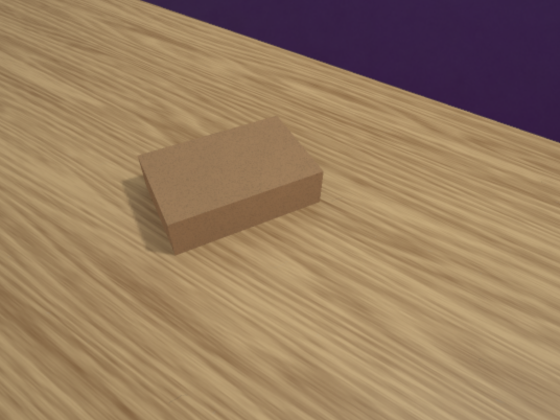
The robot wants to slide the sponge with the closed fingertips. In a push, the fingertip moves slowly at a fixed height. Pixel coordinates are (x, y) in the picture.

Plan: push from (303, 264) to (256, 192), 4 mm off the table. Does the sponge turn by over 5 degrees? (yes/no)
yes
